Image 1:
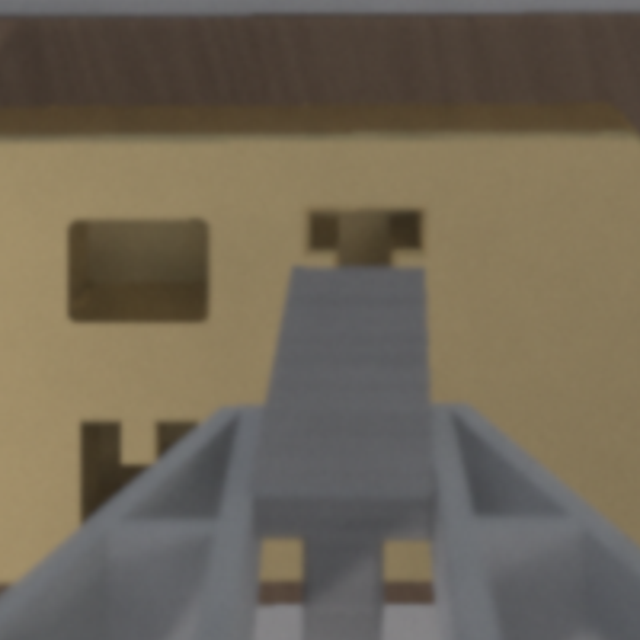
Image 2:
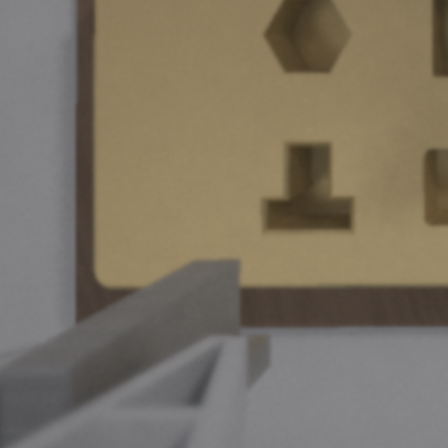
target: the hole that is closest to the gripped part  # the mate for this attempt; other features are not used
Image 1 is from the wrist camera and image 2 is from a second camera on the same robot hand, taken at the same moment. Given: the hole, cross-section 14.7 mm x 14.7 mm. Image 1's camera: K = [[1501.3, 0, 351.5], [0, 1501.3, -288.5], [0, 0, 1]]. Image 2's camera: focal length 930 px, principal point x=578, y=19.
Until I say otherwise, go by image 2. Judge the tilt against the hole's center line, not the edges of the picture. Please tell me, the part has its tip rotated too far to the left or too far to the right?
Too far to the left.
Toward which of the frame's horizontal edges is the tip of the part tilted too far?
Toward the bottom edge
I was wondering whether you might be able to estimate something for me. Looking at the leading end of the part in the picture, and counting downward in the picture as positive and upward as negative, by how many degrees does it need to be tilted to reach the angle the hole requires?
-2.1°
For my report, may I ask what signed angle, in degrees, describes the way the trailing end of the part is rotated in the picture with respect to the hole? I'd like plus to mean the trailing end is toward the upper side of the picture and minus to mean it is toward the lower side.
+2.1°
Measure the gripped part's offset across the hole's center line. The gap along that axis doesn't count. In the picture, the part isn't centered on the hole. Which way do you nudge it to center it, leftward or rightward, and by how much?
Leftward, 1.3 mm
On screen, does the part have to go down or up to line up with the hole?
Up
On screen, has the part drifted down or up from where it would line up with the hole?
Down
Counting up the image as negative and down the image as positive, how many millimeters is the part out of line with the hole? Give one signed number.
+8.4 mm
